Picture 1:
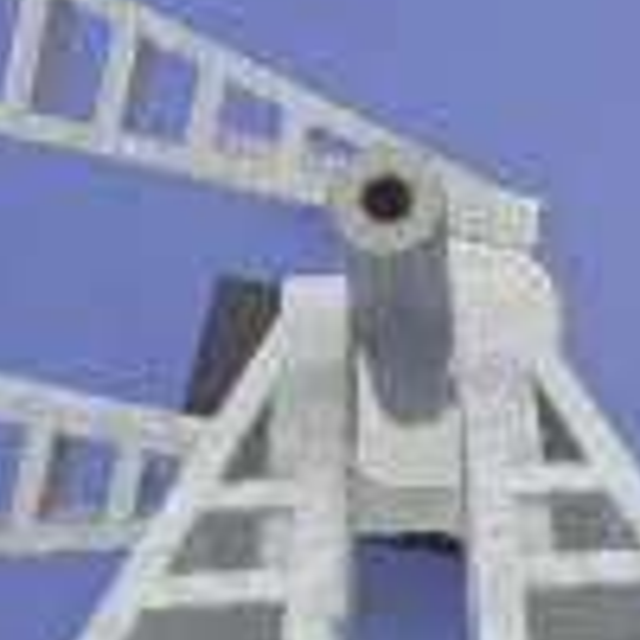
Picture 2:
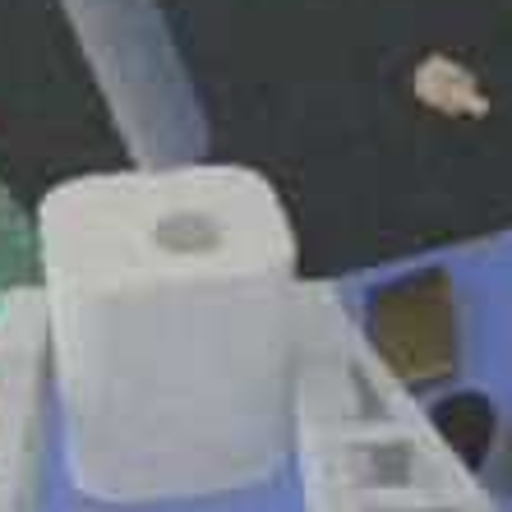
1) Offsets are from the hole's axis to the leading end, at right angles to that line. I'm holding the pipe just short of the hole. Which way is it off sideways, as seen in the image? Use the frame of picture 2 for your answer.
Left.
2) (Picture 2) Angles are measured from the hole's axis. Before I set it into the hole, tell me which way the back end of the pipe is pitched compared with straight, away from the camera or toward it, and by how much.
Toward the camera by 5°
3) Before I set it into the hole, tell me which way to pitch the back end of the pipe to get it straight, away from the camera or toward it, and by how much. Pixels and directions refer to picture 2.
Away from the camera by 5°
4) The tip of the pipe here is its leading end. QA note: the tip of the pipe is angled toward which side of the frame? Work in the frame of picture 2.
Right
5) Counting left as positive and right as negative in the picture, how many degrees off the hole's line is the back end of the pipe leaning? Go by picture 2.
18°
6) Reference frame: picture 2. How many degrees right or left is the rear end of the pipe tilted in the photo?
18° left.
